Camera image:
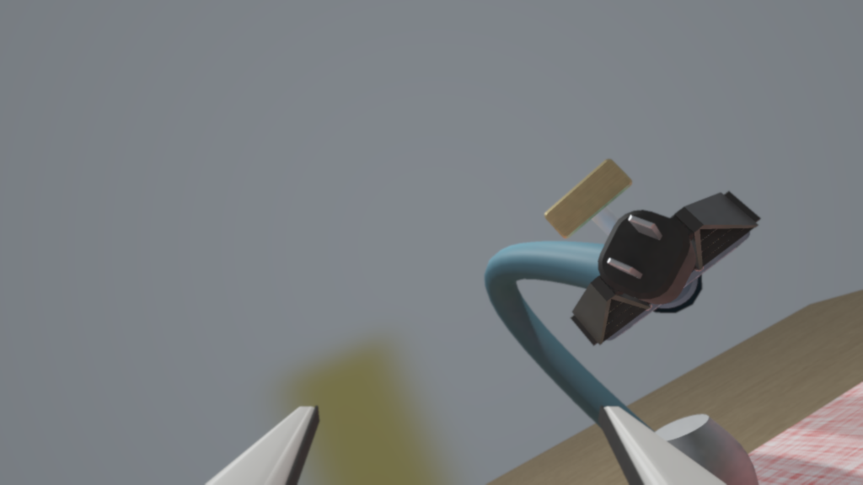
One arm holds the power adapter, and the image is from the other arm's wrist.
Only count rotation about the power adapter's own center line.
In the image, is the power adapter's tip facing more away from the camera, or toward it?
Toward
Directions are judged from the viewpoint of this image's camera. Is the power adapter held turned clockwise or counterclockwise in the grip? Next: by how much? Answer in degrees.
24 degrees counterclockwise
